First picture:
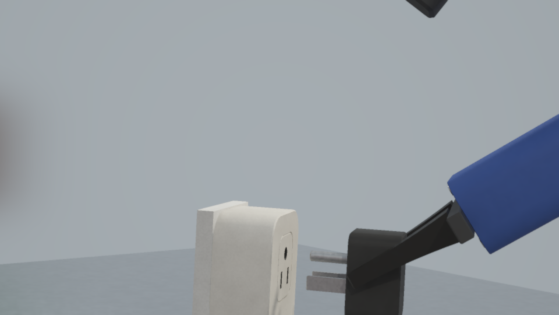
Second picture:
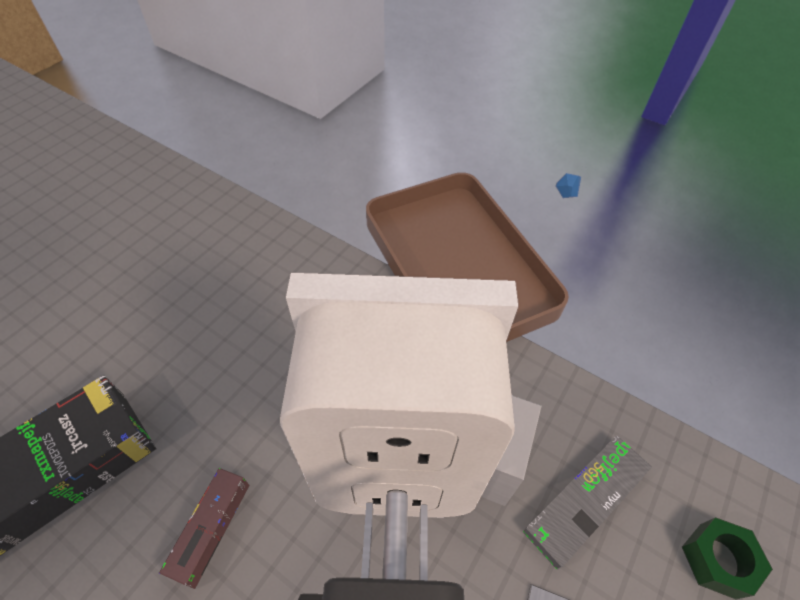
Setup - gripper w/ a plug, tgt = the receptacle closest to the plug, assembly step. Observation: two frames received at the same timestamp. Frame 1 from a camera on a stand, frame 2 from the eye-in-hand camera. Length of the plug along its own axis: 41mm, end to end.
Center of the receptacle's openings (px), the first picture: (285, 266)
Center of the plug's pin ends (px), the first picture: (309, 268)
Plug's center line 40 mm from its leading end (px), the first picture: (399, 276)
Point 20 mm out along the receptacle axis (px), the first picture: (328, 270)
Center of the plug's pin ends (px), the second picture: (396, 500)
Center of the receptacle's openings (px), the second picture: (398, 450)
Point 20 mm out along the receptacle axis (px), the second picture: (394, 540)
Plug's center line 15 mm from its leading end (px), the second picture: (394, 573)
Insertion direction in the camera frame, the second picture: [0.04, -0.81, 0.58]
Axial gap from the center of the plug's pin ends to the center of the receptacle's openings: 11 mm
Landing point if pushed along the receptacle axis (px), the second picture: (398, 450)
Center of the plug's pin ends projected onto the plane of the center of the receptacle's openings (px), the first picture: (285, 266)
